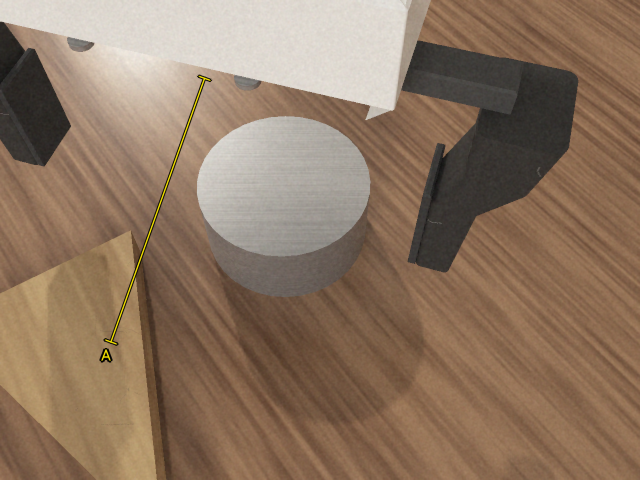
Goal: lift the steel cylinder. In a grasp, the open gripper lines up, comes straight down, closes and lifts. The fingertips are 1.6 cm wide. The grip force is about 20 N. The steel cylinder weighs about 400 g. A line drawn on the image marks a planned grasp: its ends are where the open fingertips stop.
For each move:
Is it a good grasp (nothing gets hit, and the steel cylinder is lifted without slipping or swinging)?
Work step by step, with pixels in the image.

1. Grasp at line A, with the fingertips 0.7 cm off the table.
Open fingertips: (110, 341) and (204, 78)
Way in: a finger hits the triangular block at (130, 338).
Answer: No.
